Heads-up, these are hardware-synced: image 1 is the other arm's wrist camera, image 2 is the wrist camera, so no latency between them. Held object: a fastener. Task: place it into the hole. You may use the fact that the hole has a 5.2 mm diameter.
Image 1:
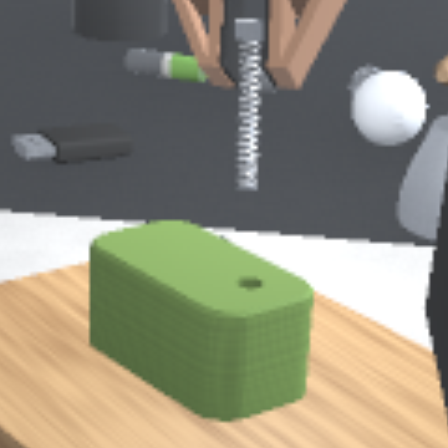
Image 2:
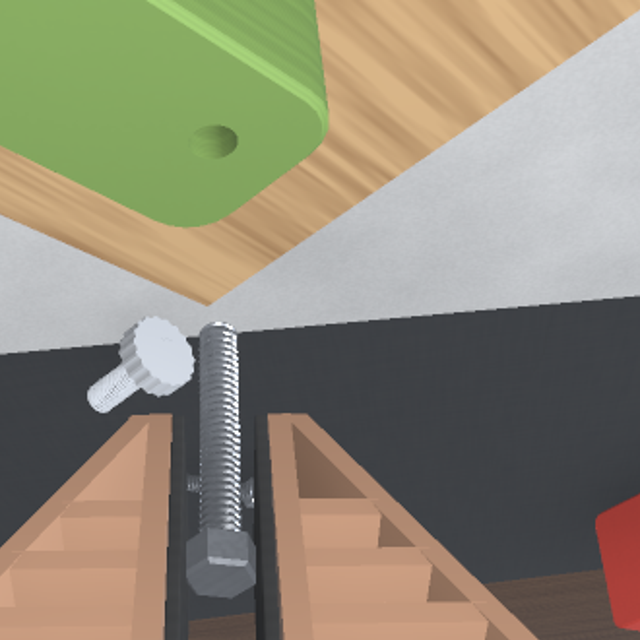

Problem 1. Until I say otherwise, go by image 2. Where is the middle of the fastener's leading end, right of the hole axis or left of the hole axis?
Left

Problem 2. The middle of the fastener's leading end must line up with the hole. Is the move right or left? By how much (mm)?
Right, 1.1 mm

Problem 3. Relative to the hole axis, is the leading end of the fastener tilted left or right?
Right

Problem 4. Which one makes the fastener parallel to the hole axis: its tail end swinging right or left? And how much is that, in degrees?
Right, 3 degrees

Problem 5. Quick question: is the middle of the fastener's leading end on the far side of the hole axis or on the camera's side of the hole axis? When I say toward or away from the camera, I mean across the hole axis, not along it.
Far side

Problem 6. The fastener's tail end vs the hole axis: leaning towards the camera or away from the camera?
Towards
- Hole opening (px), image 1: x=249, y=283
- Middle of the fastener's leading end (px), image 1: x=246, y=188
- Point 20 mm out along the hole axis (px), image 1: x=255, y=182
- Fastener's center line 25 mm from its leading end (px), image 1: x=250, y=47
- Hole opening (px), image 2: x=213, y=142
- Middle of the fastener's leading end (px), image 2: x=218, y=334
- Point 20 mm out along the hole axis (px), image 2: x=227, y=305
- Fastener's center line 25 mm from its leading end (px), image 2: x=220, y=536
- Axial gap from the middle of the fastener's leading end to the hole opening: 20.3 mm
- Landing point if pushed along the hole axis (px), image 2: x=205, y=171
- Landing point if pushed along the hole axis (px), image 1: x=240, y=291
